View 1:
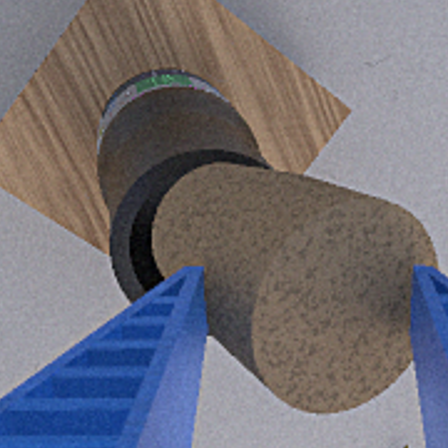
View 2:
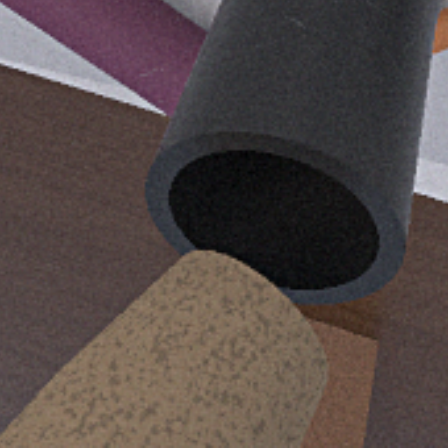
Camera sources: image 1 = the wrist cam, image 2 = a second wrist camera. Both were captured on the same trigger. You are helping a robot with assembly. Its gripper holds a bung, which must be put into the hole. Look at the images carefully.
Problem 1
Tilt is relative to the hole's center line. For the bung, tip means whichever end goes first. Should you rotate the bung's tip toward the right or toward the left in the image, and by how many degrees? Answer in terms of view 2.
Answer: Toward the left, 20°
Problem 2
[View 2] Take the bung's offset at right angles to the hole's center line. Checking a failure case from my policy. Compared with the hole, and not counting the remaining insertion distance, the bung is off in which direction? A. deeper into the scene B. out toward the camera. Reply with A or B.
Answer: A
